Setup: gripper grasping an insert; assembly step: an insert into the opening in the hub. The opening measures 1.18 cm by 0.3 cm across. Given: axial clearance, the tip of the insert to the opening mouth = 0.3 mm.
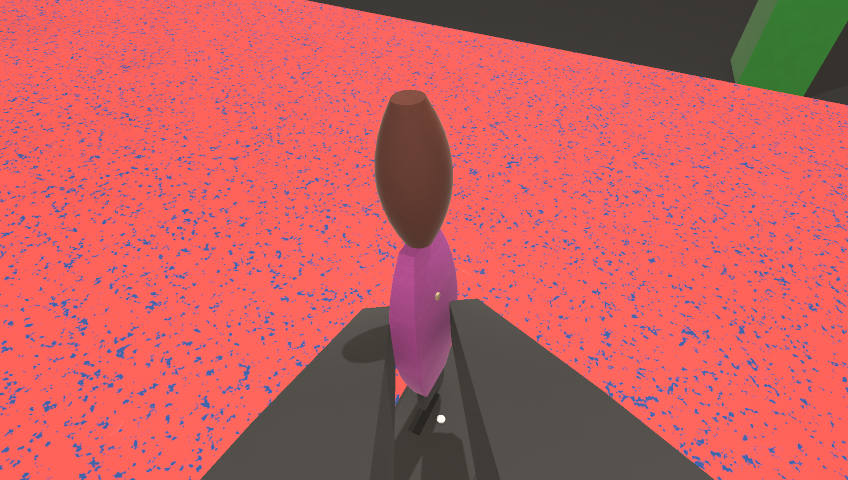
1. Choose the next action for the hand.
Swing the insert's top 7.3° right, pivoting on its tip. Twist it 2.2° counterclockwise, as seen from its top. Move the insert 1 mm left and 5 mm toward the camera. Then push it straight in.
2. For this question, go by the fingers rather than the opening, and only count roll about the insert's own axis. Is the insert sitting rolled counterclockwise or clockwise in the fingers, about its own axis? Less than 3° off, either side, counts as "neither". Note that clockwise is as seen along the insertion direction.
Clockwise
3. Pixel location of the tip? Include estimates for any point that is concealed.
[431, 392]
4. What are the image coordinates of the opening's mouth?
[424, 411]
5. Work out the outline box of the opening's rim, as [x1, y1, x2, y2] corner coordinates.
[407, 389, 439, 435]
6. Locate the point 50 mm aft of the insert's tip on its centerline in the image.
[418, 230]
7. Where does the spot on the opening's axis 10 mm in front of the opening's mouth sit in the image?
[427, 388]
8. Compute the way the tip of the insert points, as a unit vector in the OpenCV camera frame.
[0.06, 0.78, 0.62]
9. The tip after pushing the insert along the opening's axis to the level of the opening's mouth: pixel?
[431, 393]
